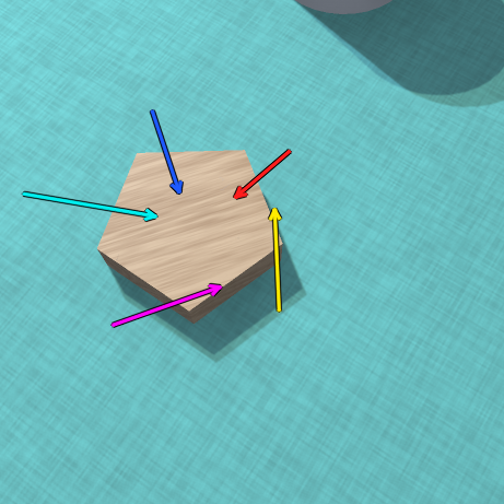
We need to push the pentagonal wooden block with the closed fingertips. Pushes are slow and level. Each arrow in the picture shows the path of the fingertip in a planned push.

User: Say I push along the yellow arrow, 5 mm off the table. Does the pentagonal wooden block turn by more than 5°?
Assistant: Yes
